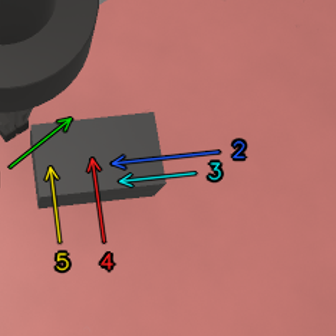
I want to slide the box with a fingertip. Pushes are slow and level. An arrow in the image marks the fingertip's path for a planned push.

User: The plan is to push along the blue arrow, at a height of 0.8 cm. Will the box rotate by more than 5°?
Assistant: No.
